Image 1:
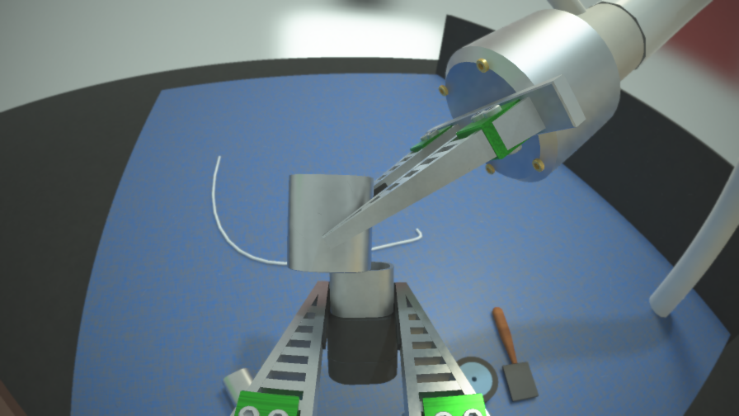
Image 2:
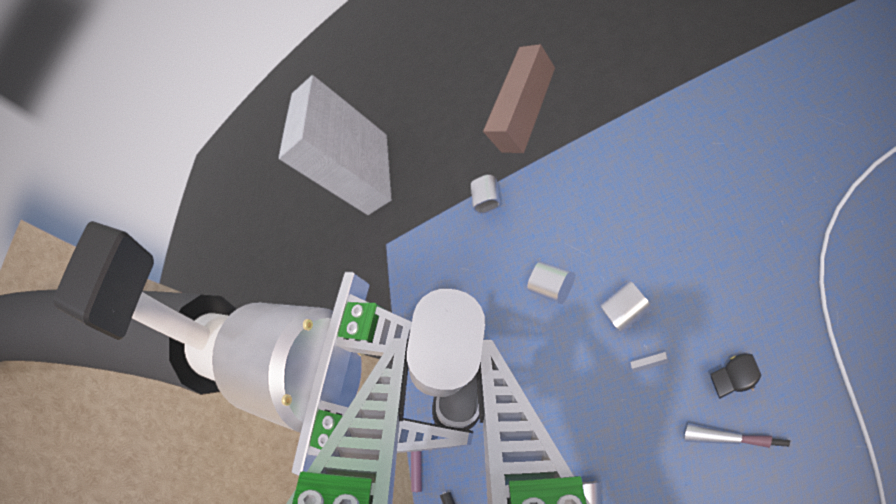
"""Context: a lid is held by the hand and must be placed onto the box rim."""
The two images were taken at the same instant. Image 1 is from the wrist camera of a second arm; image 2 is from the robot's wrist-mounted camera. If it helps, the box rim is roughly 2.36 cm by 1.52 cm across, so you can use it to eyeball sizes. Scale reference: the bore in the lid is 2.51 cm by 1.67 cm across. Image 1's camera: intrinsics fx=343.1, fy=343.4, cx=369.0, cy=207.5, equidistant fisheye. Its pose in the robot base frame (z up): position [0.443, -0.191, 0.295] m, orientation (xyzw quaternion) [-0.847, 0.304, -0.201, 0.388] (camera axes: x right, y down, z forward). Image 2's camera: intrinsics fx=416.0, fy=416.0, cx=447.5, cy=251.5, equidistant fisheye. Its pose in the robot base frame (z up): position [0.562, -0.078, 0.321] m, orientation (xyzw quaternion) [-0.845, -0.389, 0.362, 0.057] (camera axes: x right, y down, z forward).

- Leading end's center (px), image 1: (328, 267)
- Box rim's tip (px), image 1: (361, 265)
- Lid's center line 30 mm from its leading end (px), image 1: (331, 178)
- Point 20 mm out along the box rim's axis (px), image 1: (361, 211)
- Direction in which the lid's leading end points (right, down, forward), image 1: [-0.03, 1.00, 0.00]
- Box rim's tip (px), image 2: (460, 392)
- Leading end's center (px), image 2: (440, 355)
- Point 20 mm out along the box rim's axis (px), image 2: (463, 383)
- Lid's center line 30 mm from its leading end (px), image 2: (446, 338)
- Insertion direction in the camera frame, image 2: [-0.02, 0.45, 0.90]
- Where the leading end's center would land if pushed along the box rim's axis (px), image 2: (440, 356)
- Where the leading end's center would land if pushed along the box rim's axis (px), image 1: (329, 271)
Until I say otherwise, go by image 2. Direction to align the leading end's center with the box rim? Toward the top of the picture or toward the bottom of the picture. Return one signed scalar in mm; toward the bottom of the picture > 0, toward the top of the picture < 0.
12.5
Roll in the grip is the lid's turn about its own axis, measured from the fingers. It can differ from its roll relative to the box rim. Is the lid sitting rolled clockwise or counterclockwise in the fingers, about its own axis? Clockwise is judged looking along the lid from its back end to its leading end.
Clockwise
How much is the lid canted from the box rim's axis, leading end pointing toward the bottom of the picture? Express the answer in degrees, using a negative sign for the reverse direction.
-3
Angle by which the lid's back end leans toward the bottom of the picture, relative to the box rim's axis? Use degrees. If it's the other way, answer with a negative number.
3
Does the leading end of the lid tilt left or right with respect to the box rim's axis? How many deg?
Left, 3°
